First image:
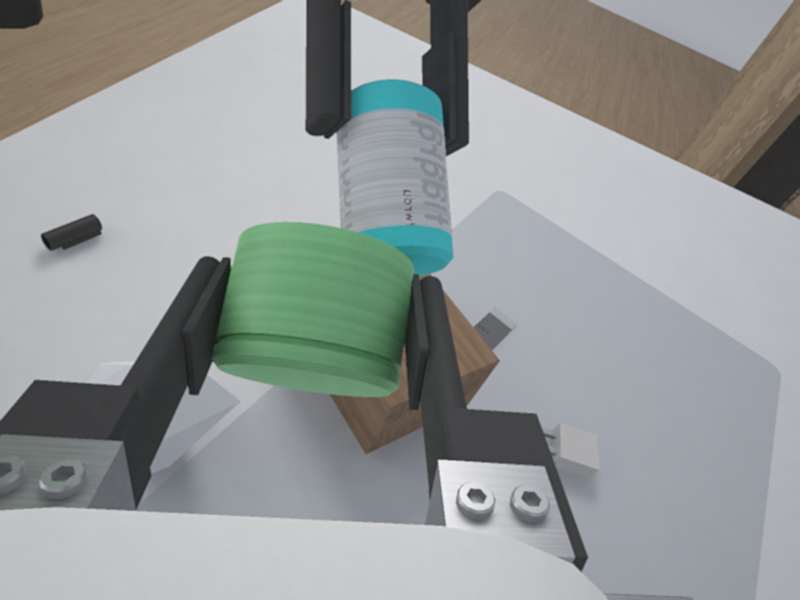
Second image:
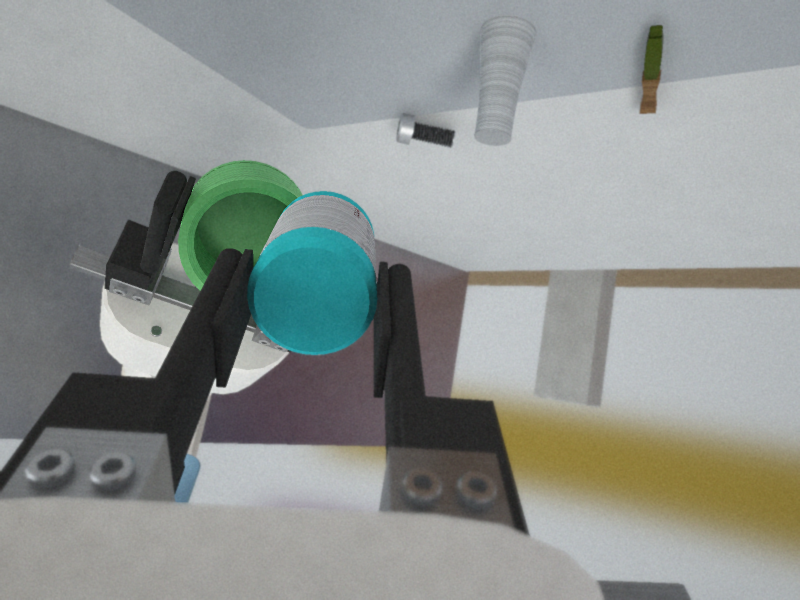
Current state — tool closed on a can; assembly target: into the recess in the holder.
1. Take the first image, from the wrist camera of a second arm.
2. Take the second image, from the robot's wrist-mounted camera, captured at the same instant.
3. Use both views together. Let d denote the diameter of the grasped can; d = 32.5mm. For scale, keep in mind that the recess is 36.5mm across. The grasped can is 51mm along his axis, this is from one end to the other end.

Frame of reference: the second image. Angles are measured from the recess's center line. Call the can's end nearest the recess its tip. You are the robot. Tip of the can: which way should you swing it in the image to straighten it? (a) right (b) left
b
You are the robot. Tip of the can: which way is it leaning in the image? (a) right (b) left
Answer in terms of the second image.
a
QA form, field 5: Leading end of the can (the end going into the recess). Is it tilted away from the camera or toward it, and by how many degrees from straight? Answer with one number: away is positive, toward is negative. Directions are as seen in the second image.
3.6°
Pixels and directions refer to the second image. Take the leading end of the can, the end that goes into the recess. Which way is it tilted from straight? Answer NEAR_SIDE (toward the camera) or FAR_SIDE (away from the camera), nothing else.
FAR_SIDE
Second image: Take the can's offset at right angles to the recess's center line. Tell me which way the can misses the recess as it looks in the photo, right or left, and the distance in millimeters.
Right, 24.2 millimeters
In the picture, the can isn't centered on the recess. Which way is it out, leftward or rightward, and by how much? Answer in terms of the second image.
Rightward, 24.2 mm
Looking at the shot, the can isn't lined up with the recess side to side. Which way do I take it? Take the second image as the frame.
Left
